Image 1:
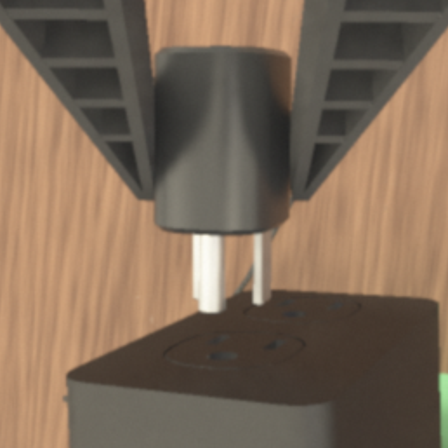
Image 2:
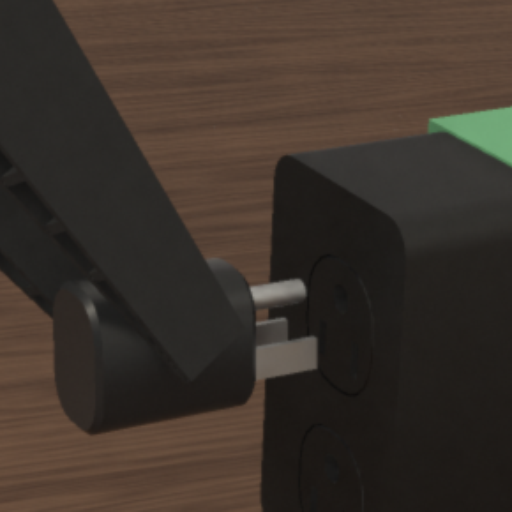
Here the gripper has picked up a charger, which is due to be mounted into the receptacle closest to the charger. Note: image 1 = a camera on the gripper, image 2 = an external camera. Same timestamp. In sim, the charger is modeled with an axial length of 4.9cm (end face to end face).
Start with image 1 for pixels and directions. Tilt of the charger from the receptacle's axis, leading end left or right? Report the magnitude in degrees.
2° left
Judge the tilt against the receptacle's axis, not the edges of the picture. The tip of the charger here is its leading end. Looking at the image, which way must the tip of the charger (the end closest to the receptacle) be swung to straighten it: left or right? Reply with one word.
right
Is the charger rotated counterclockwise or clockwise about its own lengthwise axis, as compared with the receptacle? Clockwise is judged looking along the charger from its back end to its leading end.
counterclockwise
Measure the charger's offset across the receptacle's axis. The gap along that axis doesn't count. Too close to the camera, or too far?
Too close.
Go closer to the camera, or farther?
Farther.
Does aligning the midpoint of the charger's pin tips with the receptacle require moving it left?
no
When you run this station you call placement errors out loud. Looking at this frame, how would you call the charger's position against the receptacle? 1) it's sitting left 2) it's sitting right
1
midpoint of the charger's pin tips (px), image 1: (223, 305)
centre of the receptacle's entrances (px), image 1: (235, 348)
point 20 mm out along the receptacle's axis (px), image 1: (232, 247)
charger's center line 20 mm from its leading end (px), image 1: (223, 201)
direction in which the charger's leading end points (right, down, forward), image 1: [-0.01, 1.00, 0.07]
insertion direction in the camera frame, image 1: [0.03, 1.00, 0.05]
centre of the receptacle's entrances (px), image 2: (339, 325)
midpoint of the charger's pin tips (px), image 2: (301, 318)
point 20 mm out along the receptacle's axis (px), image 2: (253, 342)
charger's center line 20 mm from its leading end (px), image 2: (211, 334)
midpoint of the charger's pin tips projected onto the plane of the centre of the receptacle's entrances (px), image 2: (341, 310)
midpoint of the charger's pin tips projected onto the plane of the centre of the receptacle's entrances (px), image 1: (224, 352)
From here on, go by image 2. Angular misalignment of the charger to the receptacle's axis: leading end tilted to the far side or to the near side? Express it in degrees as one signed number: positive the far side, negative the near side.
-2
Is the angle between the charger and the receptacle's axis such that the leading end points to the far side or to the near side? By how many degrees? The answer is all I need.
2° to the near side
